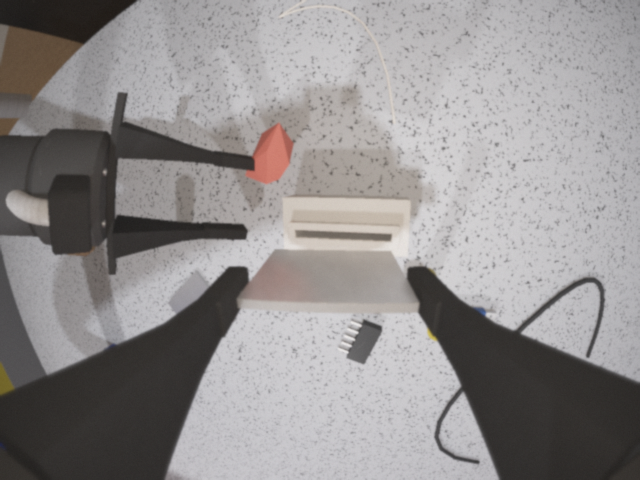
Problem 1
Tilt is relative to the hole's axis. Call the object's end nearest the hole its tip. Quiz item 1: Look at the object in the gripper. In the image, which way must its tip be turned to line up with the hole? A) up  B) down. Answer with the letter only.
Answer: B
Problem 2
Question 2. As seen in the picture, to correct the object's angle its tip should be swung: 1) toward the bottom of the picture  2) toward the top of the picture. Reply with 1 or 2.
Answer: 1
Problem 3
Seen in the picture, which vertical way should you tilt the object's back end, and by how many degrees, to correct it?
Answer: Up, 2°
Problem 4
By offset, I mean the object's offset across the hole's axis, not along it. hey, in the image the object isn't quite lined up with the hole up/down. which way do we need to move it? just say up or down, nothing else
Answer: up
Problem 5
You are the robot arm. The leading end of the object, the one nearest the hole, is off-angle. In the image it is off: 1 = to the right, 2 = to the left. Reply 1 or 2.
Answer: 2
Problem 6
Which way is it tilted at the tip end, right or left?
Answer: left
